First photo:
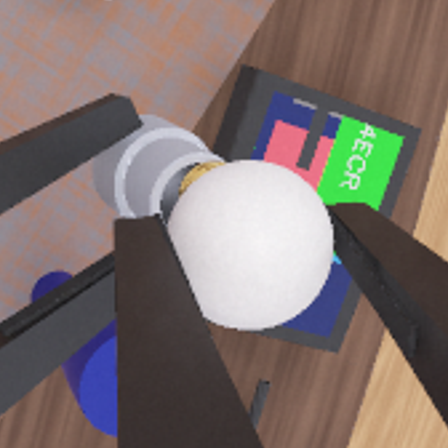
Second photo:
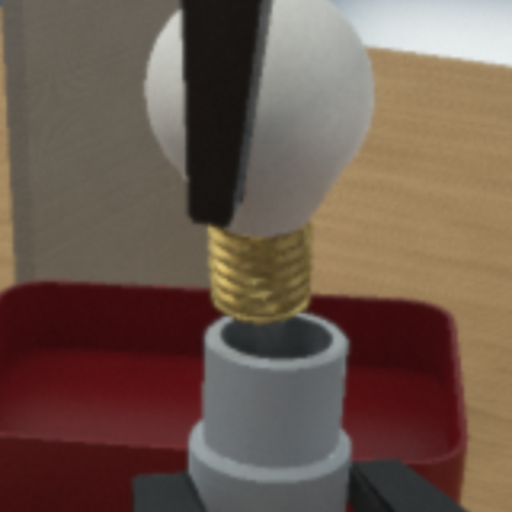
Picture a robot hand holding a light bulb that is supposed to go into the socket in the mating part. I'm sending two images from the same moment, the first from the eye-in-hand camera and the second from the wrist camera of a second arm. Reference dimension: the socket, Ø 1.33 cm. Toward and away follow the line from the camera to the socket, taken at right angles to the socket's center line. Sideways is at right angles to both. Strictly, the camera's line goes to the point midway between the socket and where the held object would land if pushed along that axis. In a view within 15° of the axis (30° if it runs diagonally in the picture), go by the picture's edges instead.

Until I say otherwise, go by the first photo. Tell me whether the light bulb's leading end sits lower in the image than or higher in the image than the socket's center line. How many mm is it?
2 mm higher
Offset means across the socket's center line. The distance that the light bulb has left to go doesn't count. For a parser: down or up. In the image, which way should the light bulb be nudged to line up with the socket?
down
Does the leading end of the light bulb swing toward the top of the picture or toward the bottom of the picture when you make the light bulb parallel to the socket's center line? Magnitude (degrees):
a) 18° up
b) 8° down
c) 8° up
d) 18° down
b
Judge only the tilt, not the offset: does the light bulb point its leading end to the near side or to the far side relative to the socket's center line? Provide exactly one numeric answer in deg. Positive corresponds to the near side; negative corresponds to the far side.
-10
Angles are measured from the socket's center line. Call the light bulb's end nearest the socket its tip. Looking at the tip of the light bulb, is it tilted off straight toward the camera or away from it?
Away
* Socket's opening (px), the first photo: (196, 201)
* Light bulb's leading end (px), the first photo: (212, 194)
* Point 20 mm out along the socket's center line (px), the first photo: (248, 234)
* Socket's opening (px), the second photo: (276, 336)
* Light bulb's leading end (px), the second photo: (260, 297)
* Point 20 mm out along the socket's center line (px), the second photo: (284, 171)
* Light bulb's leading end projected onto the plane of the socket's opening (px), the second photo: (259, 330)
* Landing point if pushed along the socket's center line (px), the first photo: (201, 187)
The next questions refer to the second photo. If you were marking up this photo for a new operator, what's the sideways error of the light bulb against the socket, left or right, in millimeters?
Left, 2 mm
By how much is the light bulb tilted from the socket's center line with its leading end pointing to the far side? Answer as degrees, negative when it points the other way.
13
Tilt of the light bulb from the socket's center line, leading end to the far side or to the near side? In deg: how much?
13° to the far side
